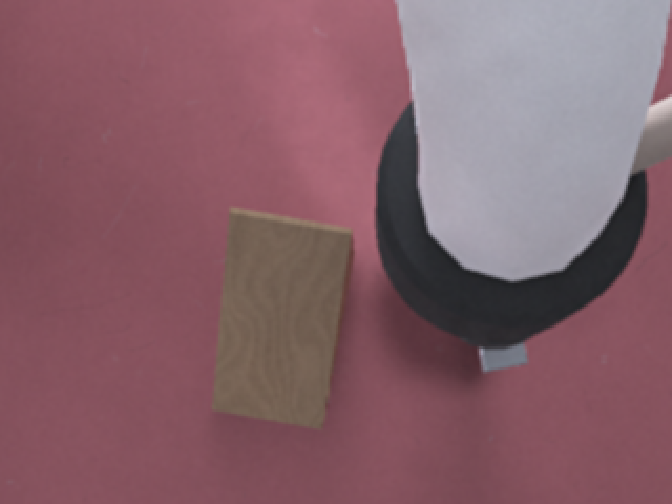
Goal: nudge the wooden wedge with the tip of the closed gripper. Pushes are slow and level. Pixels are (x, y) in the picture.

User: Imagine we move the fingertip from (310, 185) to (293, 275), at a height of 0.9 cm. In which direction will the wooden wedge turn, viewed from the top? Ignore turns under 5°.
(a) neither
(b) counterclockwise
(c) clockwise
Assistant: a
